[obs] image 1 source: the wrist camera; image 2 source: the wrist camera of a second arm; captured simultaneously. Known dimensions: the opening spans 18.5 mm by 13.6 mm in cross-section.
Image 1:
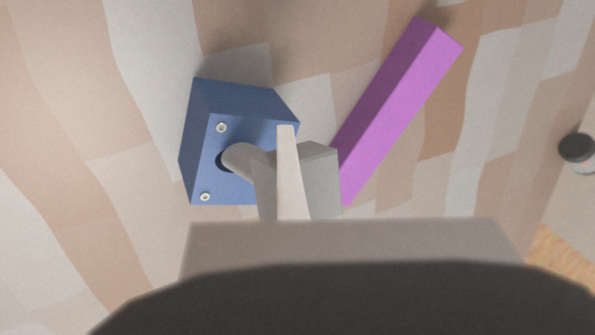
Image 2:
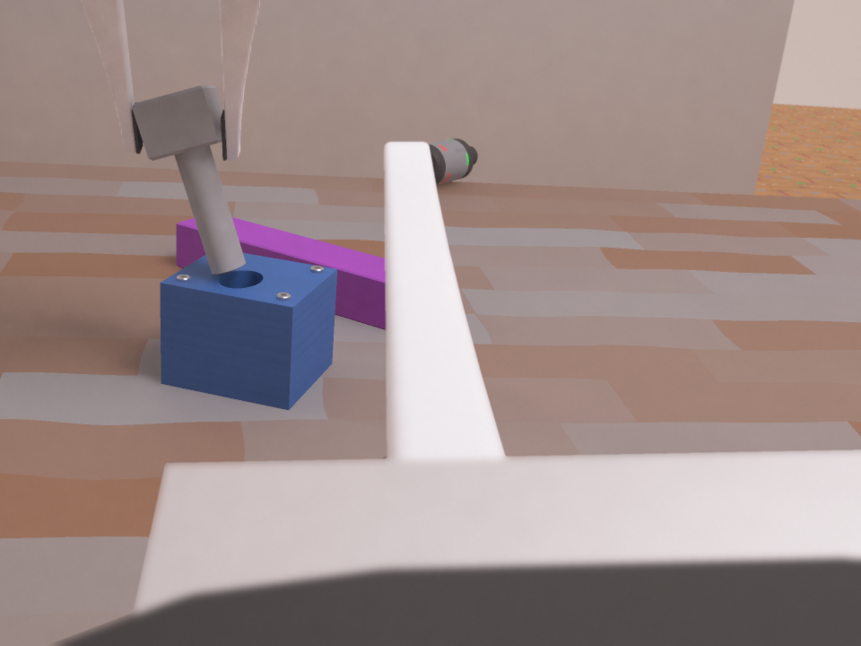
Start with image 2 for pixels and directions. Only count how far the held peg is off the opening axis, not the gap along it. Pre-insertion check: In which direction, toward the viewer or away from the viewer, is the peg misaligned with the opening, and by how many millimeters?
Away from the viewer, 2 mm

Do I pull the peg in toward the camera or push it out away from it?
Pull it in toward the camera, 2 mm.

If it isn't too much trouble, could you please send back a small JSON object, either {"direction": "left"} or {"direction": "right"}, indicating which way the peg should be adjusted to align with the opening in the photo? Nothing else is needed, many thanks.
{"direction": "right"}

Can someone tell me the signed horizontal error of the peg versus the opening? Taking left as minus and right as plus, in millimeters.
-4 mm

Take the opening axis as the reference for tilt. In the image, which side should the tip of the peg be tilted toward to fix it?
Left

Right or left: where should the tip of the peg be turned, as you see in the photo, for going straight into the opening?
left

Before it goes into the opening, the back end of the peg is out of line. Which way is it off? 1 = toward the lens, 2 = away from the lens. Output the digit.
2

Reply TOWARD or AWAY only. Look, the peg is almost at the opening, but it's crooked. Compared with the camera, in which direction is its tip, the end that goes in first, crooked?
TOWARD
